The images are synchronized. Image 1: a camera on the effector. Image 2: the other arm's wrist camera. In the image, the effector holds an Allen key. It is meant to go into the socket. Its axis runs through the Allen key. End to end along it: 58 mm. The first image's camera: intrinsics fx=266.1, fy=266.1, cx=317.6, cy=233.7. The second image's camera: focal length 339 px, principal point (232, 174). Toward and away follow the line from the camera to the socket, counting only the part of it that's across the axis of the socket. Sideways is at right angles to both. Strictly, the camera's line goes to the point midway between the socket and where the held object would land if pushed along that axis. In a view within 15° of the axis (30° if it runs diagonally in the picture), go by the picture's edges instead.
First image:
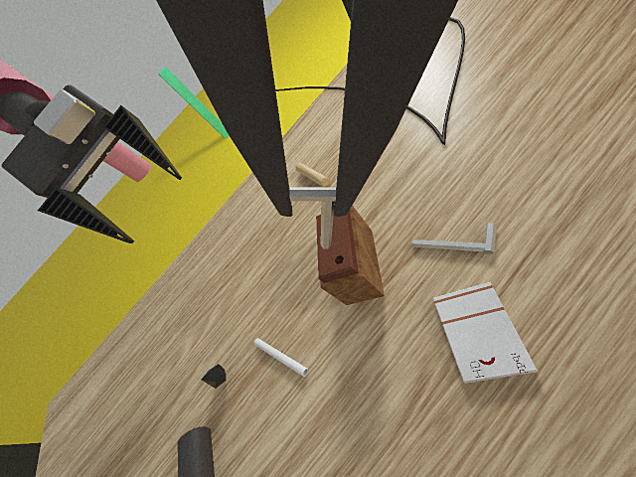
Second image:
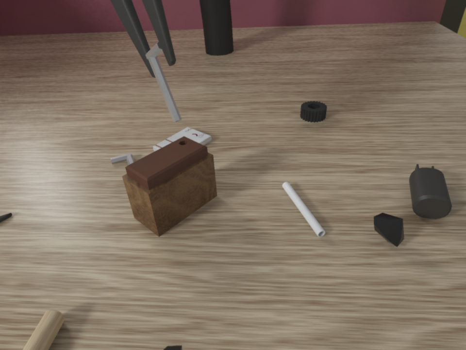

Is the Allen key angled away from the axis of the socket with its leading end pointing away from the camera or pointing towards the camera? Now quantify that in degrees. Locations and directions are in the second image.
Towards, 29°
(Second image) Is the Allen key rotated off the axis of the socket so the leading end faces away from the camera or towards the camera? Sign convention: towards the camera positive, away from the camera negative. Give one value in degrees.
29
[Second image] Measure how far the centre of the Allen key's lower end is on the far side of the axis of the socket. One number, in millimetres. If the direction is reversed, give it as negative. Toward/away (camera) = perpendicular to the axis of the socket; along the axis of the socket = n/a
-0.4
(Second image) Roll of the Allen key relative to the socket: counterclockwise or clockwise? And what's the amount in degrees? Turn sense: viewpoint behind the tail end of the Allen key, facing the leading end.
Hard to tell from this view: somewhere between 14° clockwise and 16° counterclockwise. A closer look or another angle would help.
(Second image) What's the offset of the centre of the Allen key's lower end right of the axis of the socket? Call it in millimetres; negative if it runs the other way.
-1.5
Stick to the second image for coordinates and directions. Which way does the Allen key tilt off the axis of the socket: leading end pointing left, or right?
Right
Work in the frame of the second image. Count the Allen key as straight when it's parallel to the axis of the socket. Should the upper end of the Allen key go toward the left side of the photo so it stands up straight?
No
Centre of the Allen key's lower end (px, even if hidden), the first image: (325, 245)
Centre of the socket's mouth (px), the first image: (339, 259)
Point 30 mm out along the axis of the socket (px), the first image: (318, 240)
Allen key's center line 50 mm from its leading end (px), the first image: (328, 200)
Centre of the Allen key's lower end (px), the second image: (177, 121)
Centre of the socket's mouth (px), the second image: (183, 142)
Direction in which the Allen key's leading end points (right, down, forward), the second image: [0.35, 0.92, 0.16]
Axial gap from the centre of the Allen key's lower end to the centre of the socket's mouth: 20.7 mm
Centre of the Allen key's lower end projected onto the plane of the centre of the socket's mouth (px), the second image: (181, 143)
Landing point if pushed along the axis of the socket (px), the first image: (339, 257)
